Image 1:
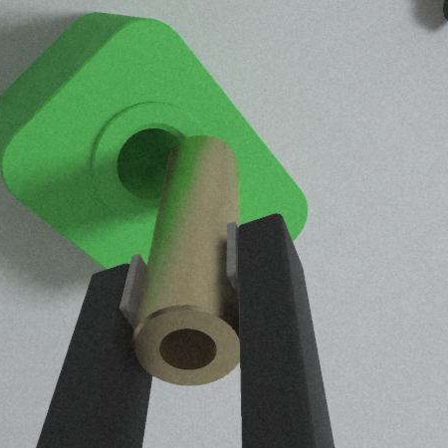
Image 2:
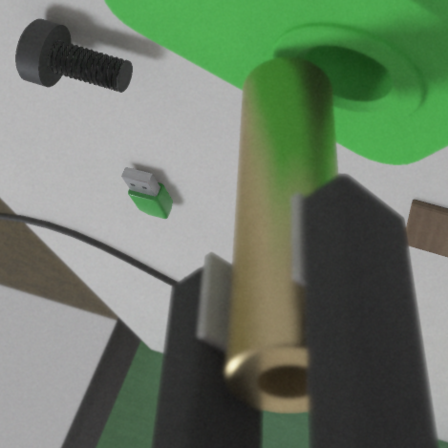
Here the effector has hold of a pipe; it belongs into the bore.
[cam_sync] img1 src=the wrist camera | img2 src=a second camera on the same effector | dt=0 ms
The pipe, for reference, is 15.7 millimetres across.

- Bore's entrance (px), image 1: [155, 166]
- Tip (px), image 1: [203, 168]
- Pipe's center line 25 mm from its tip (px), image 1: [198, 229]
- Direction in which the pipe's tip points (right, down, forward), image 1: [-0.04, -0.59, 0.81]
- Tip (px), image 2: [287, 93]
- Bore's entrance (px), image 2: [345, 80]
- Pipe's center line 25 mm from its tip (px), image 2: [288, 197]
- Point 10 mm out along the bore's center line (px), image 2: [327, 129]
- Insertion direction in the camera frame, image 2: [0.32, -0.85, 0.42]
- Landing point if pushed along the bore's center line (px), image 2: [294, 76]
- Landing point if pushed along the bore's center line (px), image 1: [196, 164]
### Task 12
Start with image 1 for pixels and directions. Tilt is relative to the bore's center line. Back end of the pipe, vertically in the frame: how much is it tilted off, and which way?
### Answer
10°, down
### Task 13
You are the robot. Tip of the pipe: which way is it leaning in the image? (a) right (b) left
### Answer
a
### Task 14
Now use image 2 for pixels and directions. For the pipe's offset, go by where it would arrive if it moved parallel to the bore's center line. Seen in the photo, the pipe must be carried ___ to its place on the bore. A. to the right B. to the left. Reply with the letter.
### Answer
A
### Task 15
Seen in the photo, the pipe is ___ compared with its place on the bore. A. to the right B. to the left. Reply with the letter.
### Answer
B
